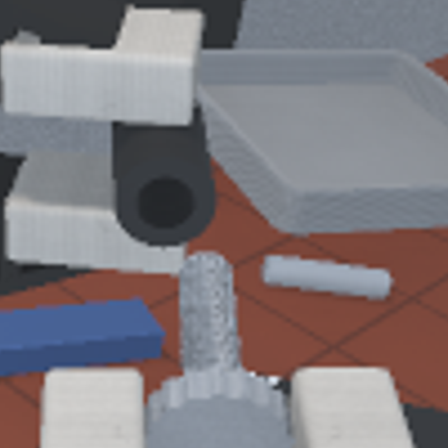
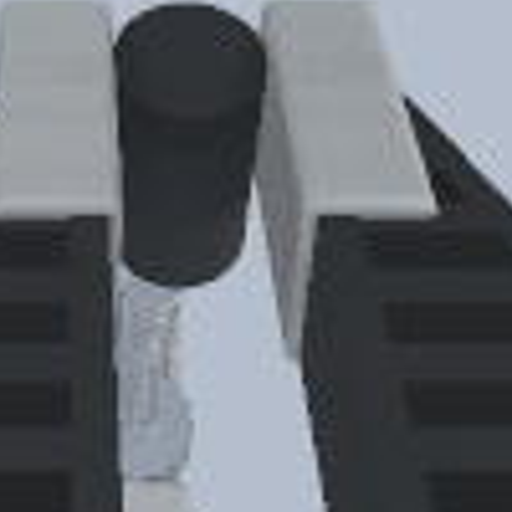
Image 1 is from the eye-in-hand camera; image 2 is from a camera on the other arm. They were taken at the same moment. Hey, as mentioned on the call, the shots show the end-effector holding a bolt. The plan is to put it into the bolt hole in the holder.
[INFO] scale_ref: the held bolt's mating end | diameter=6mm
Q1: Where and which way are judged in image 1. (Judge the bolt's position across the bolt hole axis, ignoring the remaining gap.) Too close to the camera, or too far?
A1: Too far.
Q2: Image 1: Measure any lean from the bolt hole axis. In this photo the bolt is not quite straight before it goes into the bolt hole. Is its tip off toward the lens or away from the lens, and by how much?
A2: Toward the lens, 4°
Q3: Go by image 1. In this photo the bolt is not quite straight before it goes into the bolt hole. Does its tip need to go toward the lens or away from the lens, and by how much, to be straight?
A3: Away from the lens, 4°
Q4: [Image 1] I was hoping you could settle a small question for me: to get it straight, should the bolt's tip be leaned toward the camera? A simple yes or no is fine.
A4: No
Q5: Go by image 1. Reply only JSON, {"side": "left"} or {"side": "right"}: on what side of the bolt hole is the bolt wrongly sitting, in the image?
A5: {"side": "right"}
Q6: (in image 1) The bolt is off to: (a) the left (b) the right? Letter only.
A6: b
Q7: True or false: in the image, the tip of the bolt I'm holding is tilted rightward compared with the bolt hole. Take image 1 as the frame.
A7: True
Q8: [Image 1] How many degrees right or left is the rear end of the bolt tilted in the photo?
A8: 2° left.
